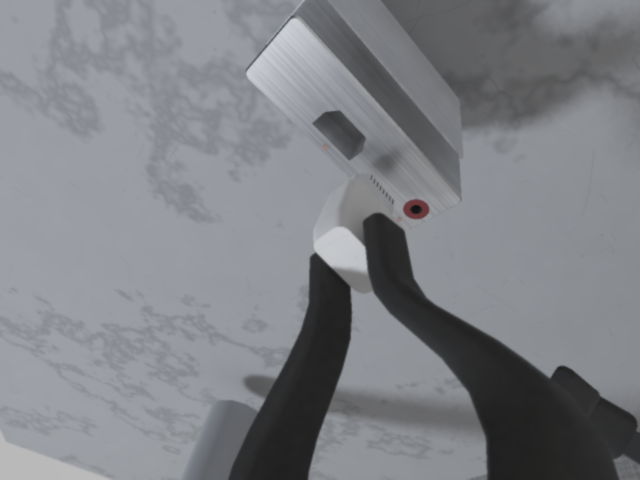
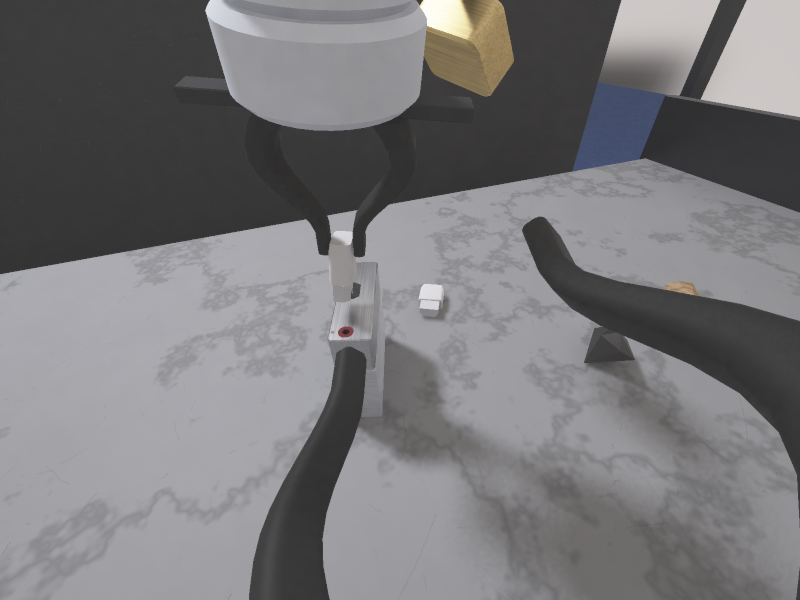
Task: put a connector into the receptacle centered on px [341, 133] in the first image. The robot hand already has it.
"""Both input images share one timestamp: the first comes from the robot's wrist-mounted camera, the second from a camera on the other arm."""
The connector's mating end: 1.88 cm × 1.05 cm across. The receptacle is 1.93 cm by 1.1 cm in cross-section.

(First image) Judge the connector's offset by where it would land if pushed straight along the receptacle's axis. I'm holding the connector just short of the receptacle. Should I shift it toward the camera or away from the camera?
I should shift it toward the camera.

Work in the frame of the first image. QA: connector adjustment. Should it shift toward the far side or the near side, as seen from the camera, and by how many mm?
Near side, 13 mm

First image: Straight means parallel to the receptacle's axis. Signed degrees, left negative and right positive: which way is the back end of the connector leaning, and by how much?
-3°

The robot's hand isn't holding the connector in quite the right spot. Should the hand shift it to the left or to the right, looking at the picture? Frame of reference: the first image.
It should shift it to the left.

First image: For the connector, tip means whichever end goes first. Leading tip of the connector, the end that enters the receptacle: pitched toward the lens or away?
Away

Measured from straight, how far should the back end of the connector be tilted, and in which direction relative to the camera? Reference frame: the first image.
9°, away from the camera

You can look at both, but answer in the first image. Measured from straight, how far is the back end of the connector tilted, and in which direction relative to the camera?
9°, toward the camera
